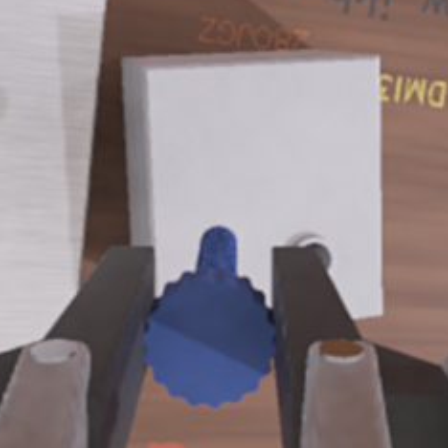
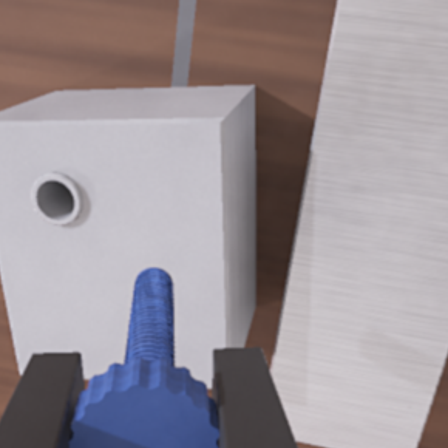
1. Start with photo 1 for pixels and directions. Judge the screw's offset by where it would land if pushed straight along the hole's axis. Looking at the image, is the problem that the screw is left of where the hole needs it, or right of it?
It's left of it.

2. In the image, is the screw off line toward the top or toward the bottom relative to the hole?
Toward the top

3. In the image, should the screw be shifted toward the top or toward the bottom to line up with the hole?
Toward the bottom

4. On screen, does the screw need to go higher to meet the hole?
No

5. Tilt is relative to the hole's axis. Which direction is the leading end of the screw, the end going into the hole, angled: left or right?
right

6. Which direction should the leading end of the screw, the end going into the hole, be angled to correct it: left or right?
left
